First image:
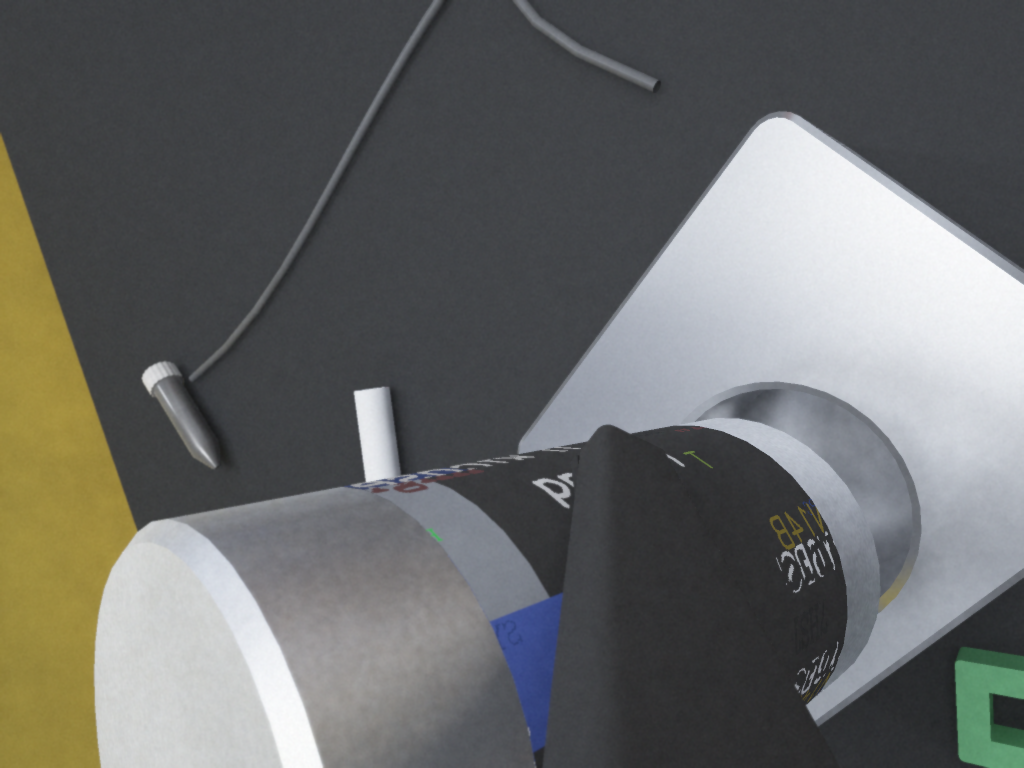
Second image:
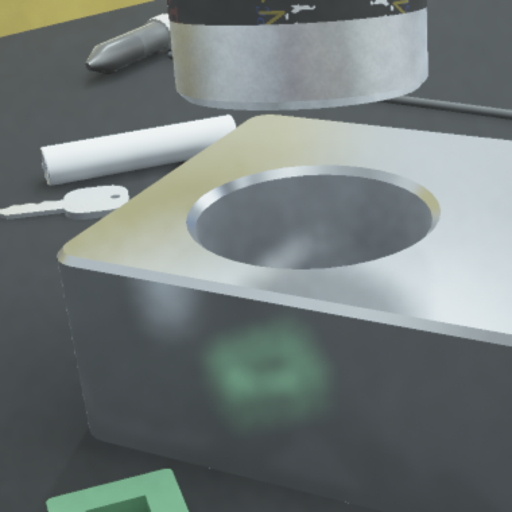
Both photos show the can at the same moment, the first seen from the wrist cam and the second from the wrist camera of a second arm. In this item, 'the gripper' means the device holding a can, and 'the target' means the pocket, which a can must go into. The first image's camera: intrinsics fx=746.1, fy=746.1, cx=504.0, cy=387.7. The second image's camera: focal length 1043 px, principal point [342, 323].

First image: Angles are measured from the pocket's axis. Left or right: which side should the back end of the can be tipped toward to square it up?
Right

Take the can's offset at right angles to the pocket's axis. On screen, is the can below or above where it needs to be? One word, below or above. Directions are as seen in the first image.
below

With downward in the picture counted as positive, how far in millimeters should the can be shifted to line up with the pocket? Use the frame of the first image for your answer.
-1.5 mm

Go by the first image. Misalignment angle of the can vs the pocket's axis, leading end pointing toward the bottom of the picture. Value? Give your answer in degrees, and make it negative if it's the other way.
1.6
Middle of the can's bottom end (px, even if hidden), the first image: [738, 553]
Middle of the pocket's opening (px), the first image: [775, 509]
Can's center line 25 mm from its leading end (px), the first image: [672, 583]
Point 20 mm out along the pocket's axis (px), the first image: [747, 530]
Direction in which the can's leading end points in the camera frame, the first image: [0.71, -0.07, 0.70]
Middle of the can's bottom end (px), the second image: [302, 89]
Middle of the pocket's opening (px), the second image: [313, 211]
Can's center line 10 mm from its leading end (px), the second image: [300, 45]
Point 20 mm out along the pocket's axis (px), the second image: [309, 134]
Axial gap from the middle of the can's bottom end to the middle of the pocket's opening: 31.8 mm
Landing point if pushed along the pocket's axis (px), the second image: [309, 215]
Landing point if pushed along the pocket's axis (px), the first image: [783, 516]
